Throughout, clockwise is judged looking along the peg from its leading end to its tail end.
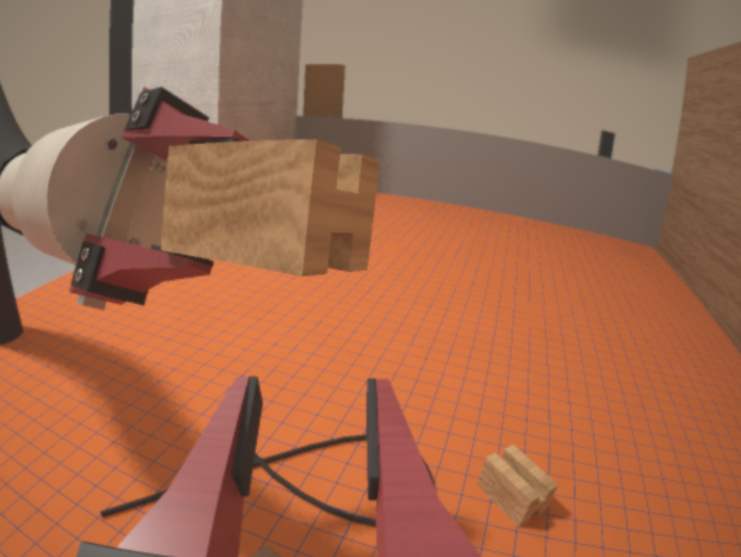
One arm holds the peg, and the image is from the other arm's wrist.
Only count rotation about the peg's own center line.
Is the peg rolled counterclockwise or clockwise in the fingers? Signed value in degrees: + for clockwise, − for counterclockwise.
-17.7
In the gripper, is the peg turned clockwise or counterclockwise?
counterclockwise
